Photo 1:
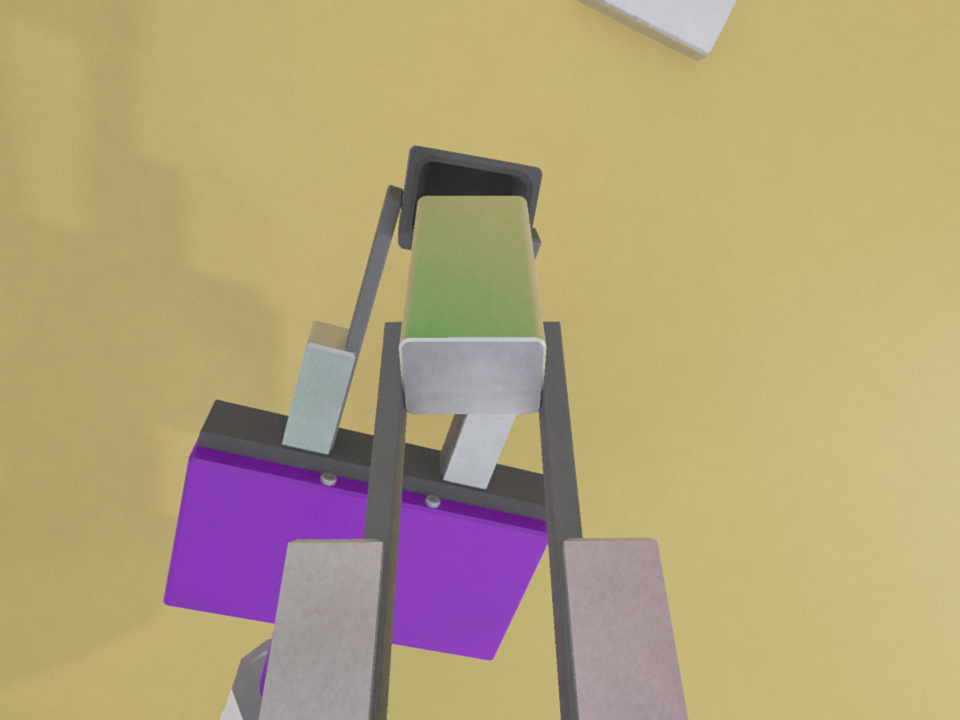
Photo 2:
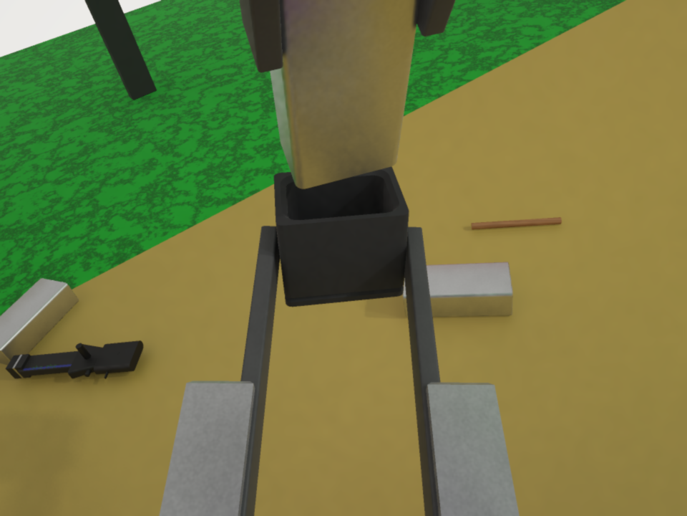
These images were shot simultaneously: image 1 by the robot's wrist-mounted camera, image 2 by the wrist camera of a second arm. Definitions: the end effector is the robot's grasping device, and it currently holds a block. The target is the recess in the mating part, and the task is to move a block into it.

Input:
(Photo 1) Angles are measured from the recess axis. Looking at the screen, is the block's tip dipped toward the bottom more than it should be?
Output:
No
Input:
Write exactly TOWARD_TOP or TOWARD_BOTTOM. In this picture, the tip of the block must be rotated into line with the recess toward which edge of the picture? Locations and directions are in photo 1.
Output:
TOWARD_BOTTOM
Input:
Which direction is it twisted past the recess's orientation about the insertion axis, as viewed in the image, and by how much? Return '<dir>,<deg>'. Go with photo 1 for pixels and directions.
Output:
counterclockwise,10.9
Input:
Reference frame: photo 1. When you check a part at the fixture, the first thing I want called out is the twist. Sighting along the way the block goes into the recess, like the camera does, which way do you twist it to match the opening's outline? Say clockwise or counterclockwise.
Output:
clockwise
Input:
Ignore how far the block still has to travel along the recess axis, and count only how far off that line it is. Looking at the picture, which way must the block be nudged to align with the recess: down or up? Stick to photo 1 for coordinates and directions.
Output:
Up
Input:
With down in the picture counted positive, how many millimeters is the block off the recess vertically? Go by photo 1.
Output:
3.8 mm
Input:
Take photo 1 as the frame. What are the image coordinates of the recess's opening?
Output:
(469, 208)
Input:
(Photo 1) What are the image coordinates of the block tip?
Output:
(472, 229)
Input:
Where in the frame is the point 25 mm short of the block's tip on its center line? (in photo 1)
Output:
(472, 283)
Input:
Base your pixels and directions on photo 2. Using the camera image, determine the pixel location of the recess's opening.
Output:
(338, 192)
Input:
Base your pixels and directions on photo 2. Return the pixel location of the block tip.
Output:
(337, 151)
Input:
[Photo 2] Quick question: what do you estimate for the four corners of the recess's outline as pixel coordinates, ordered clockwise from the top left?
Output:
(284, 177), (382, 170), (396, 208), (287, 218)
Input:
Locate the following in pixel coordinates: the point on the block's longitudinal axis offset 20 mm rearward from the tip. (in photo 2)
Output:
(337, 90)
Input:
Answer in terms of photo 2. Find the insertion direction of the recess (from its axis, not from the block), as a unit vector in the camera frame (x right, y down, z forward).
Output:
[0.02, 0.77, 0.63]
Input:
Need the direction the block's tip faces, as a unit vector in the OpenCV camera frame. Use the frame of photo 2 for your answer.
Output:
[-0.01, 0.48, 0.88]
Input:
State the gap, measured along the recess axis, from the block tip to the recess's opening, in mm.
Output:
14.6
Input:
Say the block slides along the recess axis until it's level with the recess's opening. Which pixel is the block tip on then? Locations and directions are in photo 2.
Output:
(339, 200)
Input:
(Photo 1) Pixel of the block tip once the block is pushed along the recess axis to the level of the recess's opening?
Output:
(467, 223)
